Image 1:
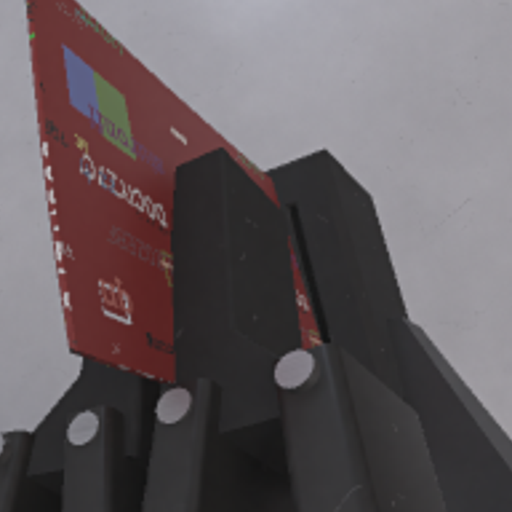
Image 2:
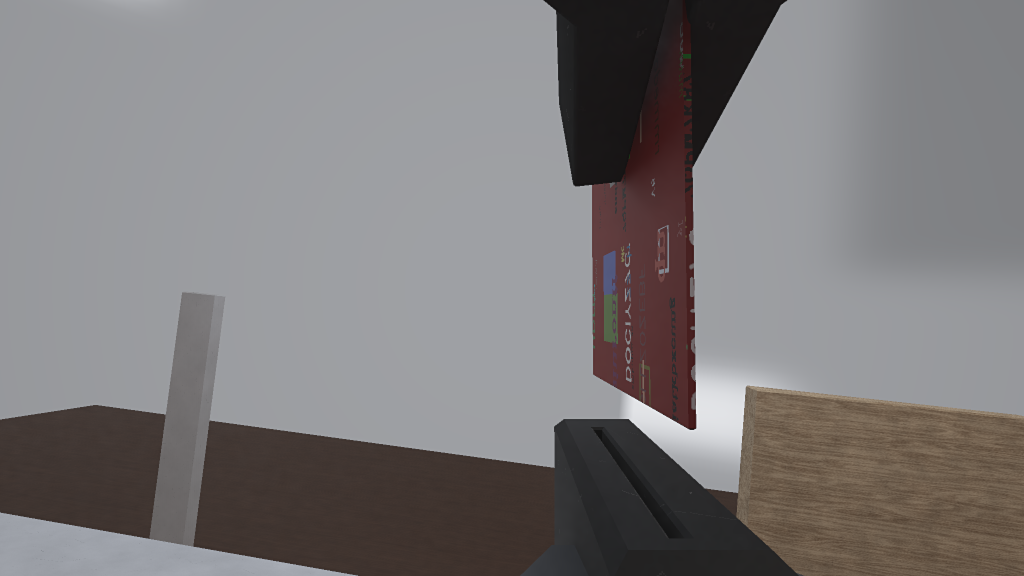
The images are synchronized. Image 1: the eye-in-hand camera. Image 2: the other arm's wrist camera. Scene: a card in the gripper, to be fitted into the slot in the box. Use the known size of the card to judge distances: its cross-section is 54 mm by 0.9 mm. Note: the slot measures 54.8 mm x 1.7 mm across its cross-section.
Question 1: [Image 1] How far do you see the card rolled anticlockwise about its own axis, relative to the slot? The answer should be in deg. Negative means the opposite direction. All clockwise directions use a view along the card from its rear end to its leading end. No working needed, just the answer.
3
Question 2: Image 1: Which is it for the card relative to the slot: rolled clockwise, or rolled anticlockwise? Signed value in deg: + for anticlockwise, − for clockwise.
3
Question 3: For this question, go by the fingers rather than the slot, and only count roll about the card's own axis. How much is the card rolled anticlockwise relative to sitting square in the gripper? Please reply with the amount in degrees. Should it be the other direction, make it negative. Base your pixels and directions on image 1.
3
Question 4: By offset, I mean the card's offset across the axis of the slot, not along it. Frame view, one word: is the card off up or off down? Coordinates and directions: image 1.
up
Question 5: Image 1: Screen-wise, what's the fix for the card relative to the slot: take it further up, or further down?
Take it further down on the screen.
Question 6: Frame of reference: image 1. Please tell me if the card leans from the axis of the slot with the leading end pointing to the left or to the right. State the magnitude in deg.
0 degrees
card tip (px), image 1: [305, 298]
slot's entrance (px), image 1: [321, 323]
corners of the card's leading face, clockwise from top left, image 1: [269, 186], [273, 185], [346, 421], [341, 422]
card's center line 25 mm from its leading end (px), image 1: [253, 267]
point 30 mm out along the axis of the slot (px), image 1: [262, 291]
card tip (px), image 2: [628, 394]
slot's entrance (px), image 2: [625, 464]
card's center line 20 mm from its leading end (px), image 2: [627, 268]
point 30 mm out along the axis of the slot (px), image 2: [623, 269]
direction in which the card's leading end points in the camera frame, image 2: [0.00, 1.00, -0.04]
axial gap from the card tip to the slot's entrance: 10 mm
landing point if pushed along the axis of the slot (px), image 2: [629, 459]
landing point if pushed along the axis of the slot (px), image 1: [323, 309]
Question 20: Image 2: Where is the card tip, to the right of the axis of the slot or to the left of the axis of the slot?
right
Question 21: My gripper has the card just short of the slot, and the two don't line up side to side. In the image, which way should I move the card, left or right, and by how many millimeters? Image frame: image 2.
Left, 1 mm
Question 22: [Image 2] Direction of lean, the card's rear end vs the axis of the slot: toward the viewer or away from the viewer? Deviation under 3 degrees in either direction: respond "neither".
neither
